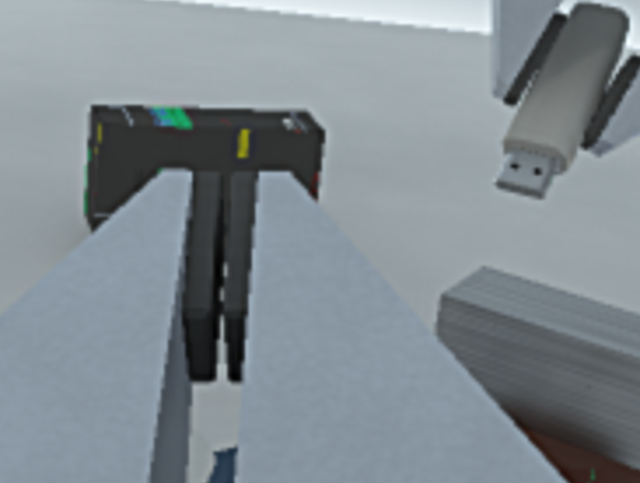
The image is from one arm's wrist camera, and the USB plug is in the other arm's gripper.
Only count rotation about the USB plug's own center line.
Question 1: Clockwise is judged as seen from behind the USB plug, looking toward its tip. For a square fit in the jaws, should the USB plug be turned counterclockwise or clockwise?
counterclockwise
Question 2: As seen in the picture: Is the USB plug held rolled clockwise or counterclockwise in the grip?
counterclockwise
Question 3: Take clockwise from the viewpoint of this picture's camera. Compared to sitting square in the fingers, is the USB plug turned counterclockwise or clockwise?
counterclockwise
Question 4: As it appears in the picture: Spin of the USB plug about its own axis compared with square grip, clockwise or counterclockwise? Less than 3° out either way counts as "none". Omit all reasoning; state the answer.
counterclockwise
